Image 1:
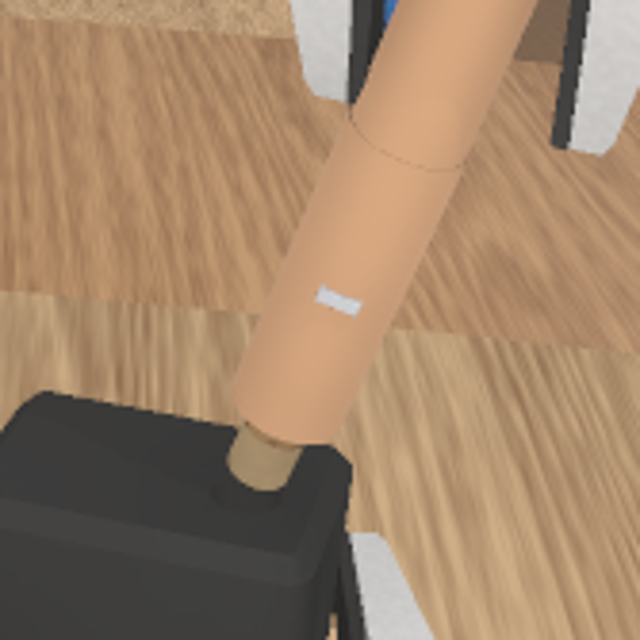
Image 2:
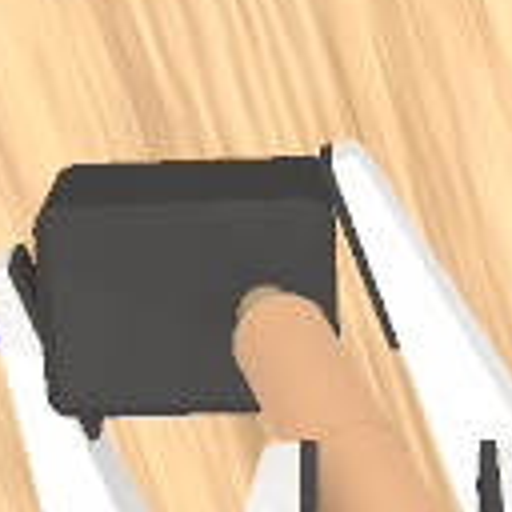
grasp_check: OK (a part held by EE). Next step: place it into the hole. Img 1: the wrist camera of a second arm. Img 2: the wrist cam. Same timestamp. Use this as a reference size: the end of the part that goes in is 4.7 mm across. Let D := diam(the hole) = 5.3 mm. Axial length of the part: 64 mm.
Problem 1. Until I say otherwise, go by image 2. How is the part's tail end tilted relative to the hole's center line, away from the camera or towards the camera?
away

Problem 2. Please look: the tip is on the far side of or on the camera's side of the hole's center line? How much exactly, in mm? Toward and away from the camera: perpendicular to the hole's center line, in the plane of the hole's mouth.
camera's side, 2.2 mm

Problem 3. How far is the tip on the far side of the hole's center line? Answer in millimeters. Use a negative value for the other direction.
-2.2
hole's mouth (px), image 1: (246, 494)
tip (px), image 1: (257, 469)
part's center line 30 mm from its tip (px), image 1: (410, 131)
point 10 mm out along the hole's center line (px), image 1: (260, 370)
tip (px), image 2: (263, 308)
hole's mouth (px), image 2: (262, 328)
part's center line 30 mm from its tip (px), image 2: (356, 471)
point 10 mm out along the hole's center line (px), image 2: (257, 367)
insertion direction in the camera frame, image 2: [0.02, -0.35, 0.94]
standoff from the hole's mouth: 1.0 mm
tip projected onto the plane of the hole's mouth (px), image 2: (264, 305)
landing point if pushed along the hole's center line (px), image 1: (255, 481)
